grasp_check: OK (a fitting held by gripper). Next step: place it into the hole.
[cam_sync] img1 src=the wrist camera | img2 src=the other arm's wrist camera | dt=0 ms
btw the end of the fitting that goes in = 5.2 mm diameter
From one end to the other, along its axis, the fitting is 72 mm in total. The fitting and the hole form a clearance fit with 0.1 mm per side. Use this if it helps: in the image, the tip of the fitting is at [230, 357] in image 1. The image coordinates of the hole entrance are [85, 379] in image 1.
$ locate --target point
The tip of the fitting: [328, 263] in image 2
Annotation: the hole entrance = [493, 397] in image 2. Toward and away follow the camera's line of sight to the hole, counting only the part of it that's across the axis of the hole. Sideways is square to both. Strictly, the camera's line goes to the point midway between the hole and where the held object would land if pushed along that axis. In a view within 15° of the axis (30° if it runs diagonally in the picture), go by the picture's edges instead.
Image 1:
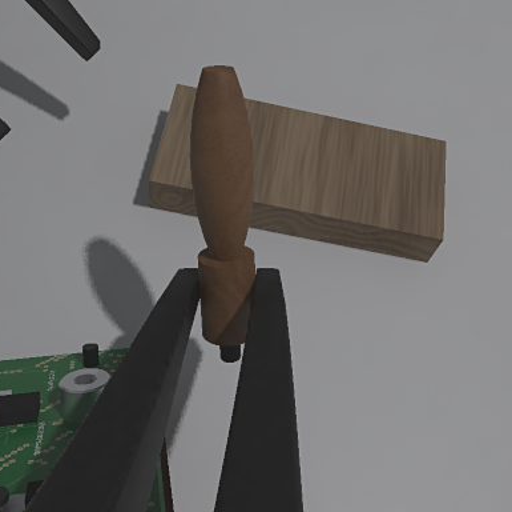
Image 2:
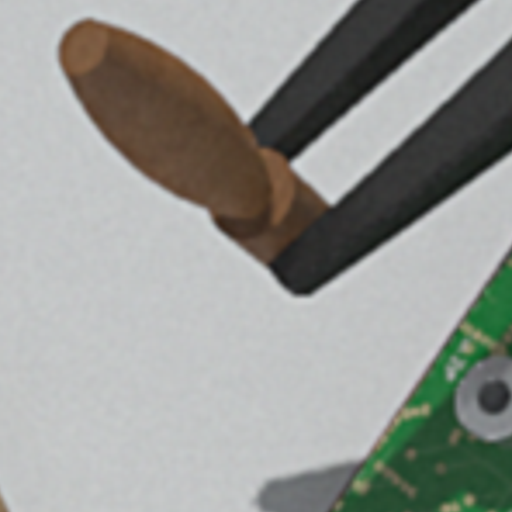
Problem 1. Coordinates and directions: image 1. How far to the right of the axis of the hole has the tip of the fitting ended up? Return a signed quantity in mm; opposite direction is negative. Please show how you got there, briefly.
Leading end at [230, 357], hole at [85, 379]
Gap along the axis ≈ 2.7 mm
Pushed straight in, it lands at [230, 367]
Its miss has a component of 146.1 px to the right
Scale that way ≈ 4.19 px/mm
Offset = 146.1 / 4.19 = 34.9 mm
Final answer: +34.9

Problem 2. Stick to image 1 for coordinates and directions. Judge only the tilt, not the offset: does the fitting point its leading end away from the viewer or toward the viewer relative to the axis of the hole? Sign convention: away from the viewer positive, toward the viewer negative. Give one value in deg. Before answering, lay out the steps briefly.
If it were straight, the fitting would be seen about 64° from end-on
It's seen about 57° from end-on
Its back end leans 64 - 57 = 7° toward the viewer, so its leading end points away from the viewer
Final answer: +7

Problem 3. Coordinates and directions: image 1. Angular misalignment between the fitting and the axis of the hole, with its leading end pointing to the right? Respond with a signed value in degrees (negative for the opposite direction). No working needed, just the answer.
+2

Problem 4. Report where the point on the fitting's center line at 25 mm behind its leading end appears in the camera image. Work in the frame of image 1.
[226, 265]

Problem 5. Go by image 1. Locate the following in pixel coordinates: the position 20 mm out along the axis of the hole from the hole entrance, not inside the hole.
[79, 300]

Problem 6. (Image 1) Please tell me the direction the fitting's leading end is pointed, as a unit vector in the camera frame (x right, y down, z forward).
[0.00, 0.94, 0.35]

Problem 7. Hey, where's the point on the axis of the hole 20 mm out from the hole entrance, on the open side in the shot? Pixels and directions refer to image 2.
[435, 368]

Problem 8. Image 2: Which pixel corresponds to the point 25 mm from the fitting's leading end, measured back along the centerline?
[258, 201]

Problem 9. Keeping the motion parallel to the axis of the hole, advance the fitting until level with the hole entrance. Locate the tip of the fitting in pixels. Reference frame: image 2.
[336, 267]
